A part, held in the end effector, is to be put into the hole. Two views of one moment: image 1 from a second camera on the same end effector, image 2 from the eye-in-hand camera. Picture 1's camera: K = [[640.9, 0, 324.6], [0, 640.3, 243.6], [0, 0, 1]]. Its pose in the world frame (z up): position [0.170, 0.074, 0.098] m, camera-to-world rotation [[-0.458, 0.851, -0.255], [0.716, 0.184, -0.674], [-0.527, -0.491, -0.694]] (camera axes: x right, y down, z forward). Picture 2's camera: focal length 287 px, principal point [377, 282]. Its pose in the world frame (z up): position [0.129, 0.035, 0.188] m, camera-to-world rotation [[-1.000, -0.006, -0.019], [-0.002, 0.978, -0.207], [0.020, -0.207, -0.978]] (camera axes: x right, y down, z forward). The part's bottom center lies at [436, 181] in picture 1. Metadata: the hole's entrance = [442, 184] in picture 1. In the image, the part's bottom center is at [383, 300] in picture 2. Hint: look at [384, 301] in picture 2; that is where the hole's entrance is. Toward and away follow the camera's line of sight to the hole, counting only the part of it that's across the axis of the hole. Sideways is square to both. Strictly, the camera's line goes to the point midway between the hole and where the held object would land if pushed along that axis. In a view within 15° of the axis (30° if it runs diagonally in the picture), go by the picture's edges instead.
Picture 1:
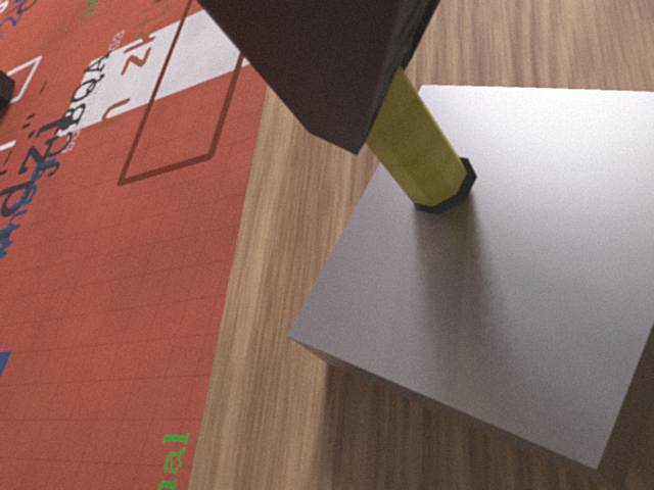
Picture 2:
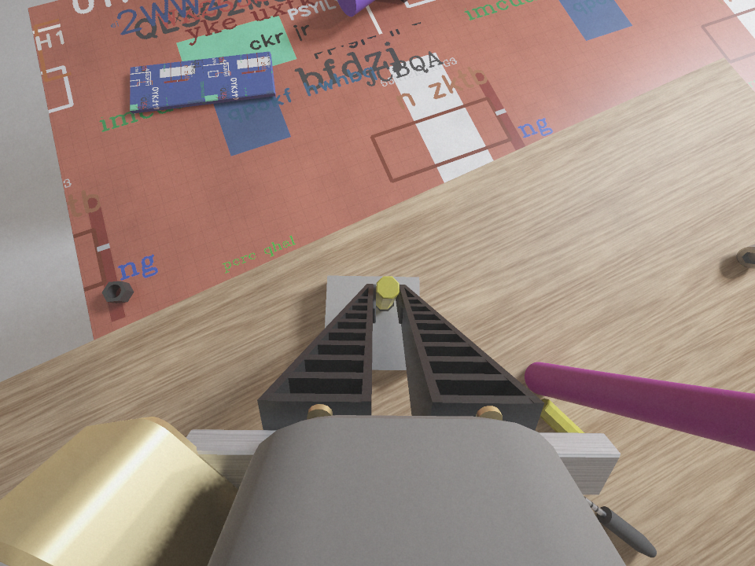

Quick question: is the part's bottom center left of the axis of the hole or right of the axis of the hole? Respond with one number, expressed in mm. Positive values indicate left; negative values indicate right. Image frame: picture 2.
0

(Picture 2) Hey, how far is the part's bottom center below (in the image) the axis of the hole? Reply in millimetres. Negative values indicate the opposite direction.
0
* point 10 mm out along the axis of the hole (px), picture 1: [418, 150]
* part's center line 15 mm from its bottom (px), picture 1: [399, 128]
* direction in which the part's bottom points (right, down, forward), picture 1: [0.52, 0.49, 0.70]
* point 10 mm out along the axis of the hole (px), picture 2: [384, 299]
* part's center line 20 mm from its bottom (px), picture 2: [385, 295]
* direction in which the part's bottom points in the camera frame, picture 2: [-0.02, 0.20, 0.98]
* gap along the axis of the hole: 1 mm
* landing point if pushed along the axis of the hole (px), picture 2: [383, 301]
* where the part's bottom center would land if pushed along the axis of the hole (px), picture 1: [440, 185]
